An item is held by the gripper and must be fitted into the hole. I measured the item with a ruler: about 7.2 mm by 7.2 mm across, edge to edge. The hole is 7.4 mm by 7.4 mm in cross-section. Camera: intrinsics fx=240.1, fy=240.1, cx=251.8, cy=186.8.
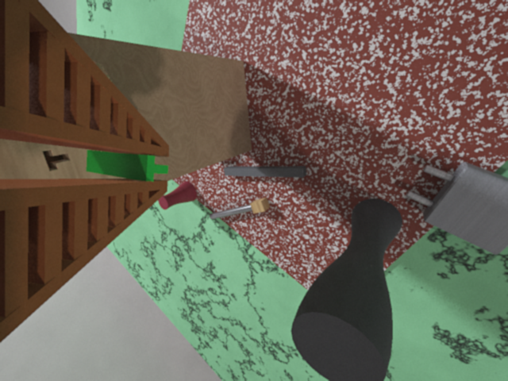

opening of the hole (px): (58, 158)
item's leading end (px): (97, 161)
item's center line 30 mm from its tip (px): (156, 169)
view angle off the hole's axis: 18°
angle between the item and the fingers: 72°
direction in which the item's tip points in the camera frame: [-0.86, -0.12, 0.49]
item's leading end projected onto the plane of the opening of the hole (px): (69, 158)
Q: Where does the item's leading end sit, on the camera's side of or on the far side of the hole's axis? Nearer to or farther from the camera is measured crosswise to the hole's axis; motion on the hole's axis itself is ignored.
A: far side
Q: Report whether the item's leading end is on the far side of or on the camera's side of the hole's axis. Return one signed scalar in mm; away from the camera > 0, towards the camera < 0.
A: 4
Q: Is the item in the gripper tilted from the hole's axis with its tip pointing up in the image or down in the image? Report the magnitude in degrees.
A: up, 1°
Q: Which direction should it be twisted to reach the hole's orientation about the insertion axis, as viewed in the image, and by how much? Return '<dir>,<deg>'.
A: counterclockwise,18
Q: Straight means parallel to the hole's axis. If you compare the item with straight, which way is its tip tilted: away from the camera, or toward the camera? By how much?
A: Toward the camera, 3 degrees
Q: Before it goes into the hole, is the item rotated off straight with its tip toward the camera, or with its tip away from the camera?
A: It's rotated with its tip toward the camera.
